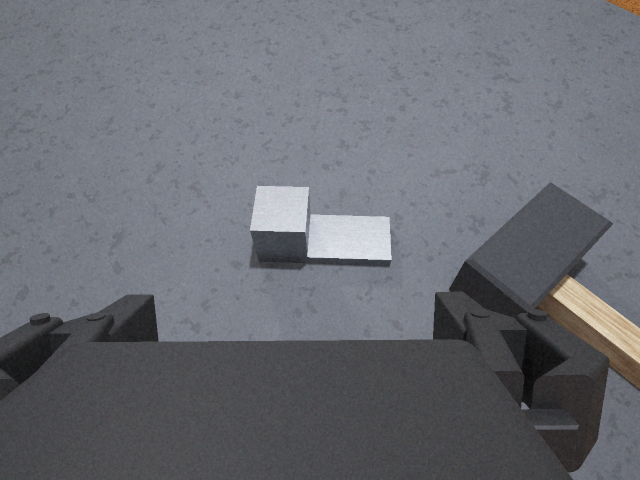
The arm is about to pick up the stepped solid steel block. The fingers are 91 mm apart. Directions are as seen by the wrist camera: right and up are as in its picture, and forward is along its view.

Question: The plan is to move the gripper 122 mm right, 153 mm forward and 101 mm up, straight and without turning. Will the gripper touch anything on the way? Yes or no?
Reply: No

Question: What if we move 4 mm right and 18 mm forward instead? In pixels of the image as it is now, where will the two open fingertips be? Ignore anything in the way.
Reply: (184, 312) and (431, 310)

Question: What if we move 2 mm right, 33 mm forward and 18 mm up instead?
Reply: (191, 261) and (416, 259)

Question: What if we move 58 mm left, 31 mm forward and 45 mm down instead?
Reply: (41, 418) and (267, 417)

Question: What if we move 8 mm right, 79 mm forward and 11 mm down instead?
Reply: (230, 312) and (408, 311)
